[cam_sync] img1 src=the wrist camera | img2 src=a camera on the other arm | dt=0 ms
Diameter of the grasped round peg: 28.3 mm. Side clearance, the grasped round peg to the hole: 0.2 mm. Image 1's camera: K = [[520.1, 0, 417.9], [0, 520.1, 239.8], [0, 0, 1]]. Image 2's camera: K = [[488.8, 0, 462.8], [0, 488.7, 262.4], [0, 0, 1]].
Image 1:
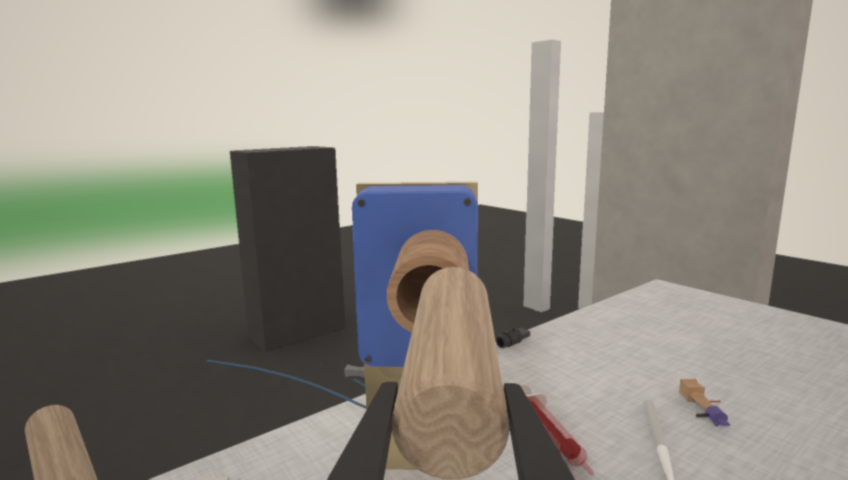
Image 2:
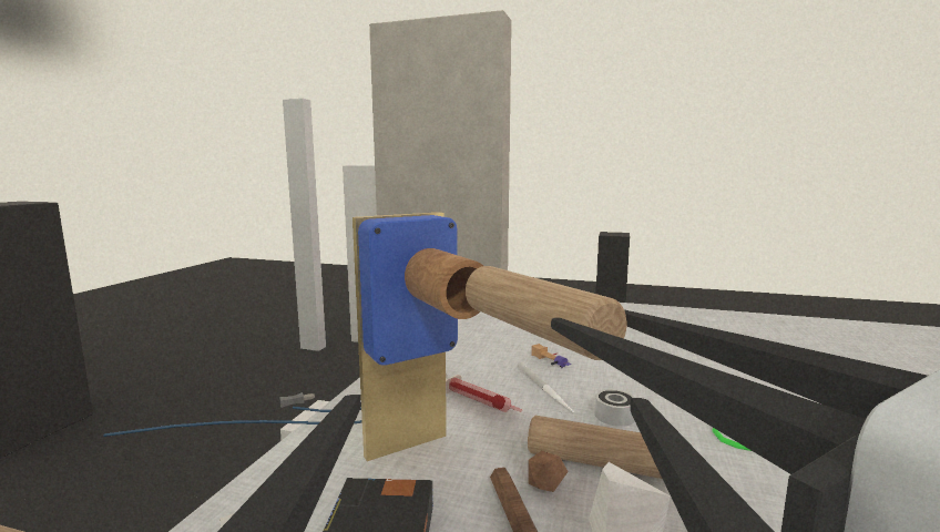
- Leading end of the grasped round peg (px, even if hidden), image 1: [454, 297]
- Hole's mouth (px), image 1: [429, 296]
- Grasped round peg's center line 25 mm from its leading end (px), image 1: [453, 318]
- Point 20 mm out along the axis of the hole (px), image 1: [427, 313]
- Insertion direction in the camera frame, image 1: [0.06, -0.23, 0.97]
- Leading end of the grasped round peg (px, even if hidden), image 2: [483, 287]
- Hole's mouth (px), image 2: [466, 289]
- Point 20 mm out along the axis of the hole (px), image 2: [484, 297]
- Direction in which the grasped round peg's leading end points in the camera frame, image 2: [-0.50, -0.14, 0.86]
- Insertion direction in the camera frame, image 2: [-0.51, -0.17, 0.84]
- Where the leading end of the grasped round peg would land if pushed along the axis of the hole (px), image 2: [481, 287]
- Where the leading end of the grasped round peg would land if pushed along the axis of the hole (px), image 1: [453, 296]
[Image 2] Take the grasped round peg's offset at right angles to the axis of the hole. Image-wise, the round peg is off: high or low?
High
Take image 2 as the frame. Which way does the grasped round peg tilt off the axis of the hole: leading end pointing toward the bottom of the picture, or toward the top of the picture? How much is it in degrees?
1.1 degrees down
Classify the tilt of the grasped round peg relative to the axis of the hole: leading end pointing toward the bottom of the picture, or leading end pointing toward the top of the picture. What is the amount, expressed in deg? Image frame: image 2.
1.1 degrees down
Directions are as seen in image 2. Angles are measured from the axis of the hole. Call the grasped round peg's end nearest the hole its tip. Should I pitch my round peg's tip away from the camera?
No.
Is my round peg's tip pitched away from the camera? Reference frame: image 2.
Yes.
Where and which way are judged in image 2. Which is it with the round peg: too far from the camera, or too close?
Too far from the camera, 9.5 mm.
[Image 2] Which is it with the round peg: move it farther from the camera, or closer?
Move it closer to the camera, 9.5 mm.
